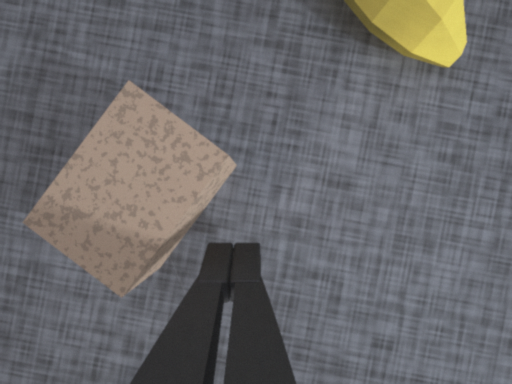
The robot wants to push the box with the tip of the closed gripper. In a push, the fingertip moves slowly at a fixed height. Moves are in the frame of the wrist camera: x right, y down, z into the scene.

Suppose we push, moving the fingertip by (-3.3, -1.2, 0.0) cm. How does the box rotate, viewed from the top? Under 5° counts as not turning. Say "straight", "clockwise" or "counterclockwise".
clockwise
